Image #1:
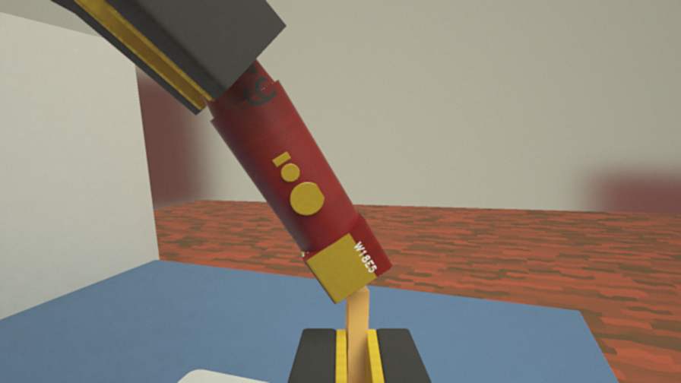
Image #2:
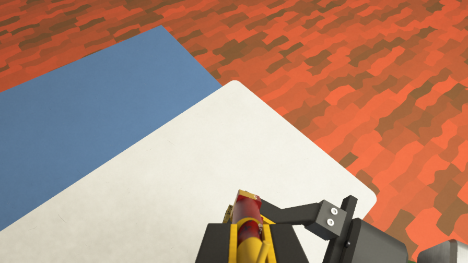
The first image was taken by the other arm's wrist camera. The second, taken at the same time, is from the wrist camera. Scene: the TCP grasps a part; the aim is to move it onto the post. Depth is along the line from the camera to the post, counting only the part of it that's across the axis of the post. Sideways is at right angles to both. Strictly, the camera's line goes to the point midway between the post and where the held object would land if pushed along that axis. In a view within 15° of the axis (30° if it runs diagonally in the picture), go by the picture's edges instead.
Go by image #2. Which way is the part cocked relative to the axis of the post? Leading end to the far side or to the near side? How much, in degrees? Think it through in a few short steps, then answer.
Leading end at (245, 204)
50 mm back along its center line: (248, 242)
If it were straight, that would be at (265, 173)
The difference has a component of 61.4 px to the near side
At about 2.52 px/mm, that's 61.4 / 2.52 = 24.4 mm
Its tail end leans asin(24.4 / 50) = 29° that way, so its leading end points to the far side
Final answer: far side, 29°
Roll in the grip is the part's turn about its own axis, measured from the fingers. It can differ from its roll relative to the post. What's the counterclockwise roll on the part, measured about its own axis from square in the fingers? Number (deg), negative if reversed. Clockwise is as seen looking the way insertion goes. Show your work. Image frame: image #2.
Across its leading end, its midline runs from (234, 201) to (256, 208)
Square in the fingers, that would run from (234, 204) to (256, 204)
So it's rolled about 18° clockwise
Final answer: -18
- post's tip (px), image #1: (357, 288)
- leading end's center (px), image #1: (356, 271)
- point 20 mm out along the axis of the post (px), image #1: (359, 210)
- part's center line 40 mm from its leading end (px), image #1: (257, 119)
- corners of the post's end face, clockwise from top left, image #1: (345, 286), (365, 284), (369, 290), (349, 293)
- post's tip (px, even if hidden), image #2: (238, 203)
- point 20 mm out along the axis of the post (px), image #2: (244, 193)
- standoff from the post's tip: 6.5 mm
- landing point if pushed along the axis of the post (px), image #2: (243, 207)
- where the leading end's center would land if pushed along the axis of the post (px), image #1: (355, 297)
